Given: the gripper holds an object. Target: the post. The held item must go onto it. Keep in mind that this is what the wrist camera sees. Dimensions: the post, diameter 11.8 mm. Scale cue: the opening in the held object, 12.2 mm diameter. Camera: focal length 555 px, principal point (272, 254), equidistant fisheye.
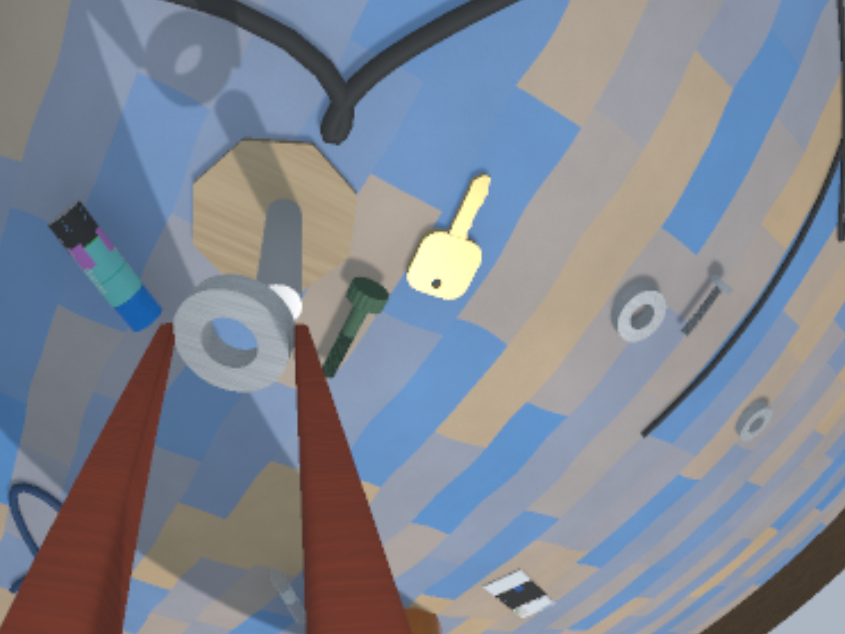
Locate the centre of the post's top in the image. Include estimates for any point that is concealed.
(277, 306)

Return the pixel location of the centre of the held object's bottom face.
(239, 325)

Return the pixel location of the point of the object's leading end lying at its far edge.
(235, 370)

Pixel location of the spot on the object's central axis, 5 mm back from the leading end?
(231, 338)

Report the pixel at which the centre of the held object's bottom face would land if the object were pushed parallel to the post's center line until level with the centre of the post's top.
(245, 289)

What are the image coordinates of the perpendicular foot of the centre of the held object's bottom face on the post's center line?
(274, 343)

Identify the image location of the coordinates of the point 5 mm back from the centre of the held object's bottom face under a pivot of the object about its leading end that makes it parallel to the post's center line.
(237, 339)

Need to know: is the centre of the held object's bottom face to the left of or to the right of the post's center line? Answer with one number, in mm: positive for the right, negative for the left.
-8

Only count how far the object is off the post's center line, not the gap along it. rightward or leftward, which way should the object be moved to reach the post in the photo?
rightward

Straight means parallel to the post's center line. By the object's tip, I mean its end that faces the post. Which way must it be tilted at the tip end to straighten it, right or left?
left

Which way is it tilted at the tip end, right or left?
right

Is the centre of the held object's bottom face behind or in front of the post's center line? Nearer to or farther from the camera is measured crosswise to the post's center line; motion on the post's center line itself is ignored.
In front

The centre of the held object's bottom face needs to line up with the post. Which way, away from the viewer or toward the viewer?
Away

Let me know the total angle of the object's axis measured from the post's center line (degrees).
12
